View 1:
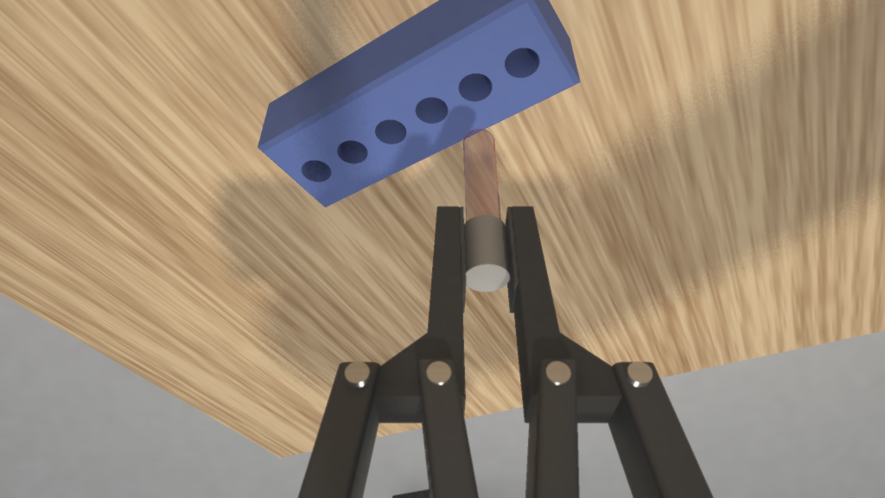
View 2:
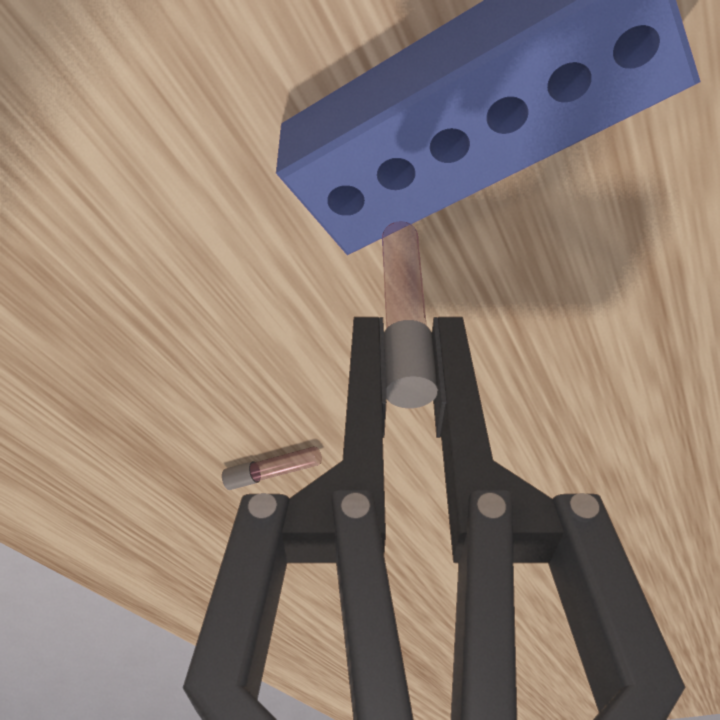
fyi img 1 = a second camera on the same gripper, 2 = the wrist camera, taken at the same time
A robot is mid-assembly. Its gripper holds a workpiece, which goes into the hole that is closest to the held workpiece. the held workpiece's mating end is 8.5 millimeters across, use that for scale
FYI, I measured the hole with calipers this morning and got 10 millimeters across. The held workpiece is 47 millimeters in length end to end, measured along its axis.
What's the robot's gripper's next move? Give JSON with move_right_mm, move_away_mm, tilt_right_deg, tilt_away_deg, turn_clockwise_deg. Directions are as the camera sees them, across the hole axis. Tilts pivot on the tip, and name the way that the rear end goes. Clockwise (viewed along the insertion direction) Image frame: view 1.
{"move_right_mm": 0.0, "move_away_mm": 0.0, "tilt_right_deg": 0, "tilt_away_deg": 0, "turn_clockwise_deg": 0}
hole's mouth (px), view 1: (475, 87)
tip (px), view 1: (478, 139)
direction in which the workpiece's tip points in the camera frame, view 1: [0.01, -0.77, 0.64]
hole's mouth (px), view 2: (396, 174)
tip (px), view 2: (399, 233)
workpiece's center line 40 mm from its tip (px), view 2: (409, 364)
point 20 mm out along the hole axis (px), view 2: (399, 225)
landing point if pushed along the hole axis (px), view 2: (396, 174)
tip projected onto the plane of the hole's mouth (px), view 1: (475, 87)

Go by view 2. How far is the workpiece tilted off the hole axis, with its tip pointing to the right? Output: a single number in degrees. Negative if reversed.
0
